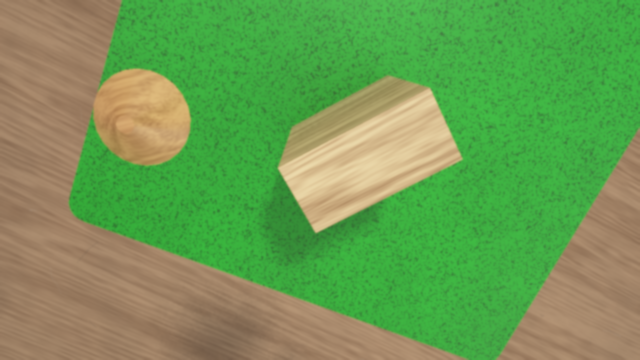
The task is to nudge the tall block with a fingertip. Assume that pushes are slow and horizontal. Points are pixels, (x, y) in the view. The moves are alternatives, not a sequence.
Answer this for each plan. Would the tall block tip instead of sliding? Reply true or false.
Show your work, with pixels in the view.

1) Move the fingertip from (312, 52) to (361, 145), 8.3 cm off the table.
Center of mass: (358, 139)
The push is 8.3 cm up, and the edge of the base is 1.6 cm past the center of mass.
Tipping takes table friction over about 0.2, and most tables have more.
Answer: true

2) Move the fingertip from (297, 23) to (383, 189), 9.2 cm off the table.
Center of mass: (358, 139)
The push is 9.2 cm up, and the edge of the base is 1.6 cm past the center of mass.
Tipping takes table friction over about 0.2, and most tables have more.
Answer: true
